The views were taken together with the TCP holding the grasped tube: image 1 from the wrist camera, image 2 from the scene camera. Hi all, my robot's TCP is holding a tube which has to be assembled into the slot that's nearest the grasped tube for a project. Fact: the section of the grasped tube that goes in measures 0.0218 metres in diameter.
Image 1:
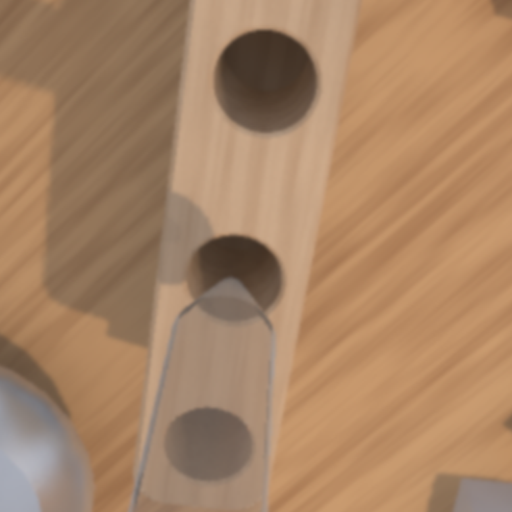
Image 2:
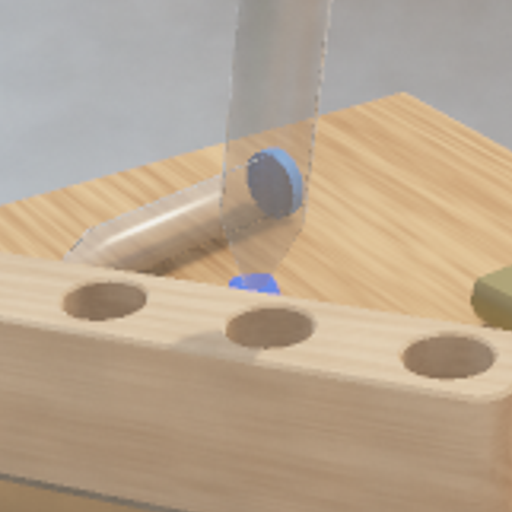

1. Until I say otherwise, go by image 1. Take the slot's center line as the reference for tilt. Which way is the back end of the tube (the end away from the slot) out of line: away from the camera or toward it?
Away from the camera

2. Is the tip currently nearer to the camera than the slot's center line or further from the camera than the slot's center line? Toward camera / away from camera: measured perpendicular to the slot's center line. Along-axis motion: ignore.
Nearer

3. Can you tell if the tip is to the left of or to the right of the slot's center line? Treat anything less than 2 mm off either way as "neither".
neither

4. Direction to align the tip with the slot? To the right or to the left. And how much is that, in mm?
Right, 0.6 mm

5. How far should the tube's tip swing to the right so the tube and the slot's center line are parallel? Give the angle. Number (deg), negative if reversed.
-1
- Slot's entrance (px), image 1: (234, 280)
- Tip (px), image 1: (230, 288)
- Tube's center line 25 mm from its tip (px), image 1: (221, 355)
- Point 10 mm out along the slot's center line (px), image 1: (232, 298)
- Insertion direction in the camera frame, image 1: [-0.06, -0.38, 0.92]
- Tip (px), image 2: (254, 284)
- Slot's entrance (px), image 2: (269, 325)
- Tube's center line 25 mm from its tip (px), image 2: (263, 199)
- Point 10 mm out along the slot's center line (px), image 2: (268, 291)
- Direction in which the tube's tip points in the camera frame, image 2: [-0.04, 0.80, 0.60]
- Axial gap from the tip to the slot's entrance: 11.9 mm
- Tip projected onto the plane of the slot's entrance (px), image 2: (256, 325)
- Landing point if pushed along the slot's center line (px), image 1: (233, 267)
